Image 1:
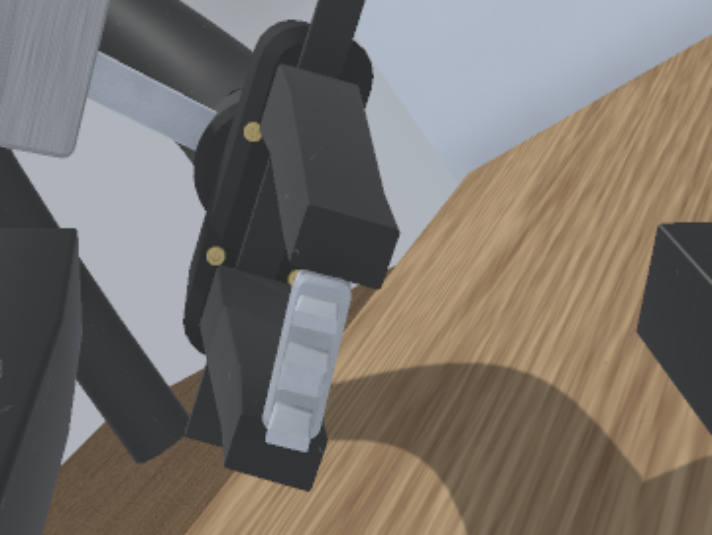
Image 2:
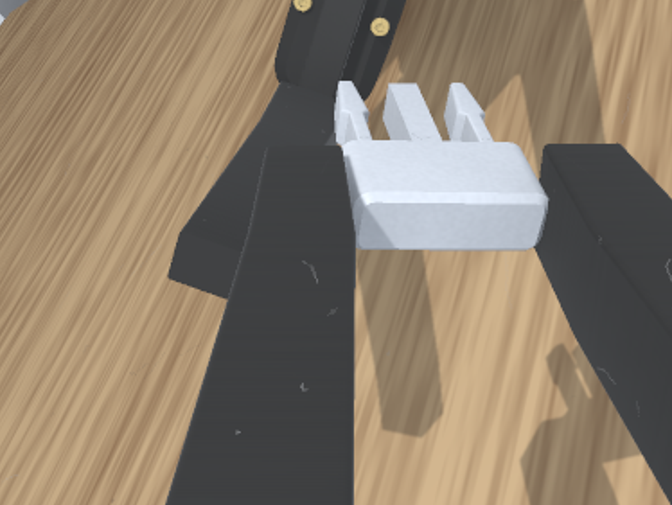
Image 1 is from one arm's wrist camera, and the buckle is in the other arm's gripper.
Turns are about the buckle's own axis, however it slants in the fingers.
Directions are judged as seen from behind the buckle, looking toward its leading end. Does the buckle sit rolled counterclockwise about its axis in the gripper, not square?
No
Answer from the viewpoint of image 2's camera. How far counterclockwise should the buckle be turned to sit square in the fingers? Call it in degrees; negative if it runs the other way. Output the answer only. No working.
5
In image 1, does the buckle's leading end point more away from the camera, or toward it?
Toward
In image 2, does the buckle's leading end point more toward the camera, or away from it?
Away
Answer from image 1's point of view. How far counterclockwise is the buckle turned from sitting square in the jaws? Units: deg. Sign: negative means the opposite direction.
5
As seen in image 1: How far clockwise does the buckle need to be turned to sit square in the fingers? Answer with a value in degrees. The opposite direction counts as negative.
5
